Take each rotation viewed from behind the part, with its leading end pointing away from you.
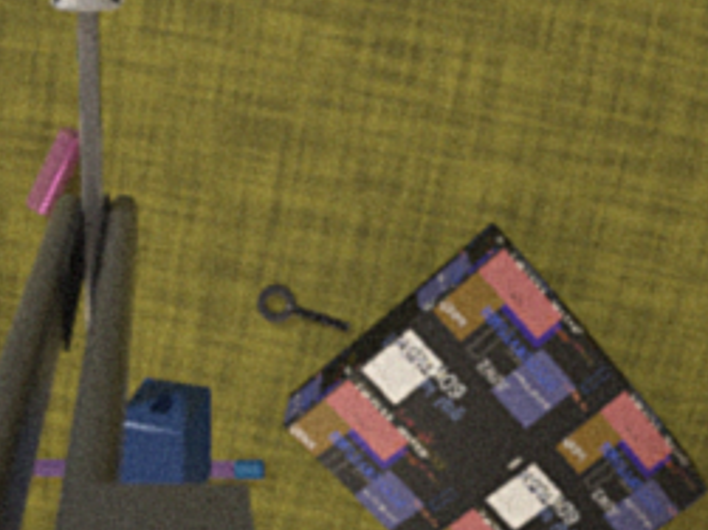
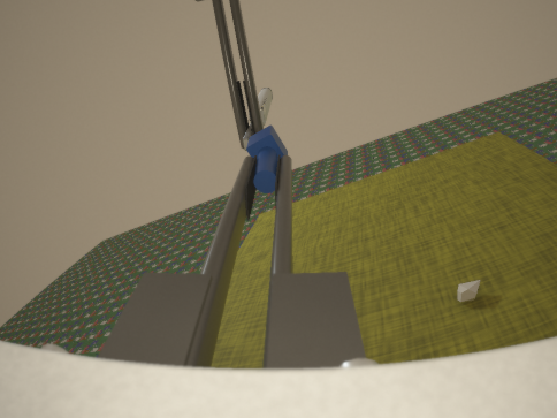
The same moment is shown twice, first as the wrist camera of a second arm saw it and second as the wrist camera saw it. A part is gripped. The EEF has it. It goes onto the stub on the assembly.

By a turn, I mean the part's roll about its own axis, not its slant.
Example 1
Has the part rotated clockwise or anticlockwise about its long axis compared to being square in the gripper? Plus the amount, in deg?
28 degrees anticlockwise
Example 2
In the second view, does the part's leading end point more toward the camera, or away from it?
Away
